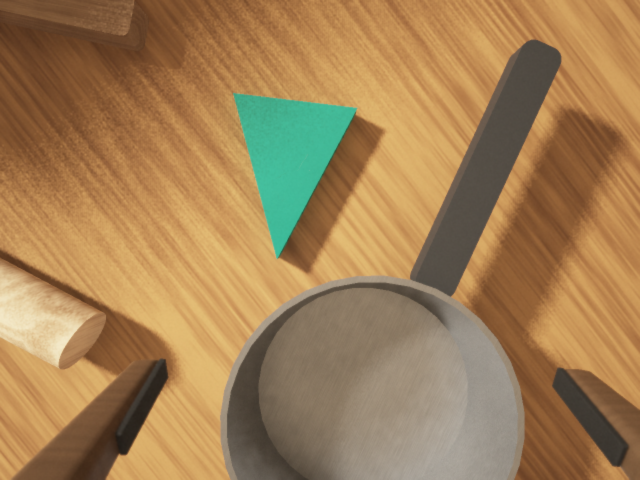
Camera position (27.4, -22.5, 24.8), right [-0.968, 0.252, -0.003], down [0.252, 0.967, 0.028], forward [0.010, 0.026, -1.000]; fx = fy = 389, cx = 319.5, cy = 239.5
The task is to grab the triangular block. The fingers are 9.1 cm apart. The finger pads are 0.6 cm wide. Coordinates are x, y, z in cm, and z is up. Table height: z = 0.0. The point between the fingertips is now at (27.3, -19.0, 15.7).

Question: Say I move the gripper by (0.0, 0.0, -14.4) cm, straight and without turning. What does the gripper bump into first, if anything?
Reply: The pan
